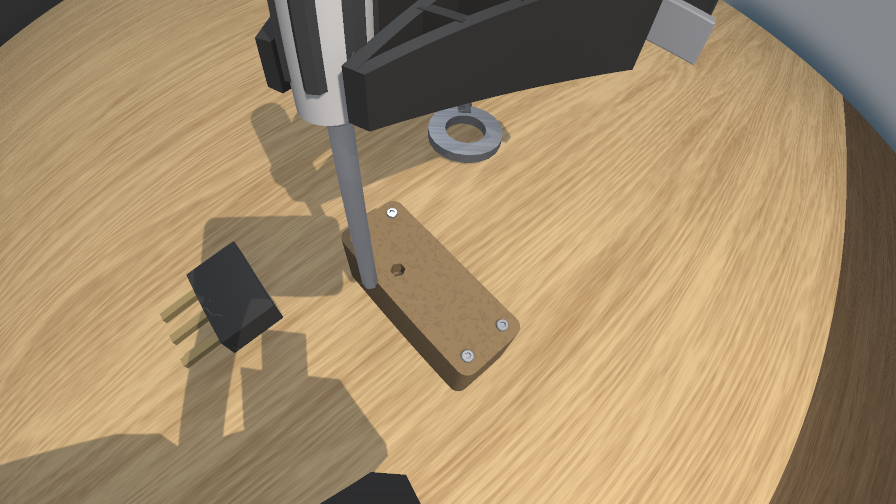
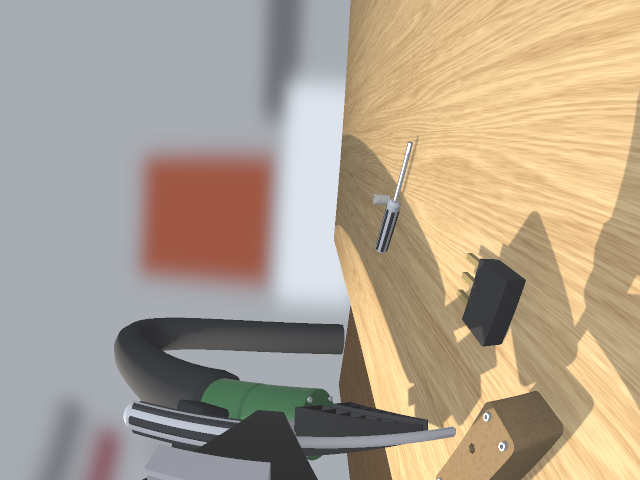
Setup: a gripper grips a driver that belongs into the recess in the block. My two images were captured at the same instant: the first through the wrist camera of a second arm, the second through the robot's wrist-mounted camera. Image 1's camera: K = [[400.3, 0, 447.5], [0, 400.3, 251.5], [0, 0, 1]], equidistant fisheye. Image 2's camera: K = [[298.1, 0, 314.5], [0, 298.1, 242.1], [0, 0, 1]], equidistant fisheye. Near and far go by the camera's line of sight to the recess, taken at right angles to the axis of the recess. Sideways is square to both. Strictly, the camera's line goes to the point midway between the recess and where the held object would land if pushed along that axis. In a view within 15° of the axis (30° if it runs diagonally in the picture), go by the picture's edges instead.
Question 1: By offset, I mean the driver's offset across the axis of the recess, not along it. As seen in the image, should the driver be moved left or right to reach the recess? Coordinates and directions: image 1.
Right
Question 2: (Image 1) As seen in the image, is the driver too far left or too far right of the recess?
Too far left
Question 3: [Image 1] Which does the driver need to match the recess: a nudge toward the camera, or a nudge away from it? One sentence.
It needs a nudge away from the camera.
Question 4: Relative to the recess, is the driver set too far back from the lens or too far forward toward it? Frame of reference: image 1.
Too far forward toward the lens, 6.0 mm.
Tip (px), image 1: (370, 283)
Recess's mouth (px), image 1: (397, 269)
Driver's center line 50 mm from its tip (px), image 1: (350, 182)
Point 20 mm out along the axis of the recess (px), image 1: (395, 238)
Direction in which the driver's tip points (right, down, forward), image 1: [-0.08, 0.50, 0.86]
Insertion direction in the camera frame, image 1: [-0.08, 0.50, 0.86]
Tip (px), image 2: (454, 431)
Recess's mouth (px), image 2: (472, 448)
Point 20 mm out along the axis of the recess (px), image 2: (431, 456)
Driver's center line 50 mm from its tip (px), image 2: (344, 442)
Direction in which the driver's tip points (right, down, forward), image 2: [1.00, 0.06, 0.04]
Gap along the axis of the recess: 4.9 mm
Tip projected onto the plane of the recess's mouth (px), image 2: (463, 429)
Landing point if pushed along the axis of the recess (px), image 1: (371, 289)
